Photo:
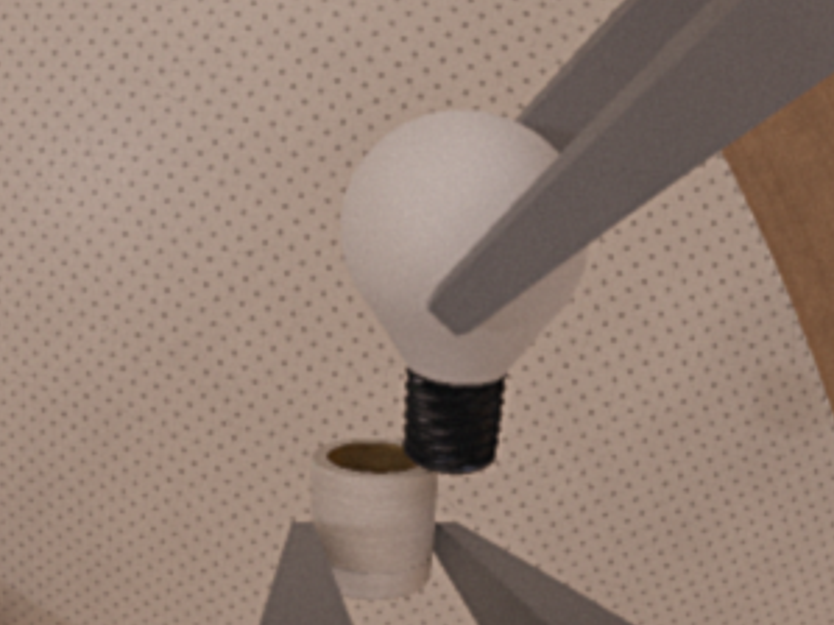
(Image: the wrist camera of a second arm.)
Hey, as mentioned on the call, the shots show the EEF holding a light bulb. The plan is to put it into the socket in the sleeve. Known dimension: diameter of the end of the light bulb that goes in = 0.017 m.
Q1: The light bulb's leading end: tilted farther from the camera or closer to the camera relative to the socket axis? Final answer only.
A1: Farther
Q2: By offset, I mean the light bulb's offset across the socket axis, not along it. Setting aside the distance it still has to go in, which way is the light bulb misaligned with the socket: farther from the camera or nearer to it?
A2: Nearer
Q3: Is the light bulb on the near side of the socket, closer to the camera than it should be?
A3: Yes
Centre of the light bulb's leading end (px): (449, 451)
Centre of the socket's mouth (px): (375, 456)
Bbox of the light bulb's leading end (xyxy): [405, 430, 493, 475]
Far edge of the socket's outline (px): (377, 441)
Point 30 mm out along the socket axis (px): (379, 295)
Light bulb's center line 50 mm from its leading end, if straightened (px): (463, 156)
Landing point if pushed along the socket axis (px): (448, 476)
